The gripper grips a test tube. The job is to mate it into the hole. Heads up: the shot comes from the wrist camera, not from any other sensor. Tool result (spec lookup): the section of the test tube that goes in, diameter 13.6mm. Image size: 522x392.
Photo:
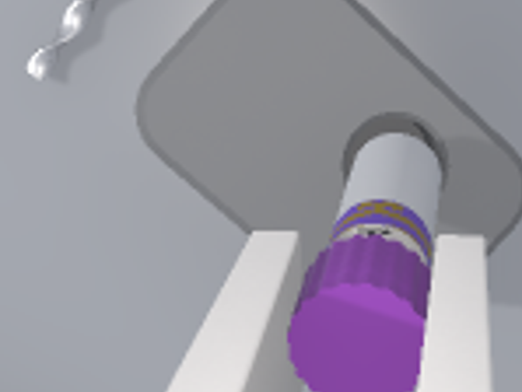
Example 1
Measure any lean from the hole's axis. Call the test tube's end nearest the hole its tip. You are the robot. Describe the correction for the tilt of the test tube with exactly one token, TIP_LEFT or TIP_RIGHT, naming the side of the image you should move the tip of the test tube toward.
TIP_LEFT
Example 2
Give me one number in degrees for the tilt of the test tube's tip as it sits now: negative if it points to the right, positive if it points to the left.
-10°
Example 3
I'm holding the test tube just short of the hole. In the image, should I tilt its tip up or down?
Down
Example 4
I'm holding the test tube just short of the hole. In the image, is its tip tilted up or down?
Up
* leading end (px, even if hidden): [397, 172]
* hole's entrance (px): [396, 165]
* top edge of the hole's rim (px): [395, 117]
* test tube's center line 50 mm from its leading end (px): [362, 334]
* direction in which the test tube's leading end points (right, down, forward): [0.02, -0.47, 0.88]
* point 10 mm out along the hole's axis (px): [401, 171]
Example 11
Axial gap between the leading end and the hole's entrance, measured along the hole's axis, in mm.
Hard to tell when looking along the axis: probably 0 to 20 mm. A side view would settle it.
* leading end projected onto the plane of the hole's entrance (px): [394, 169]
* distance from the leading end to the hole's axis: 0.7 mm
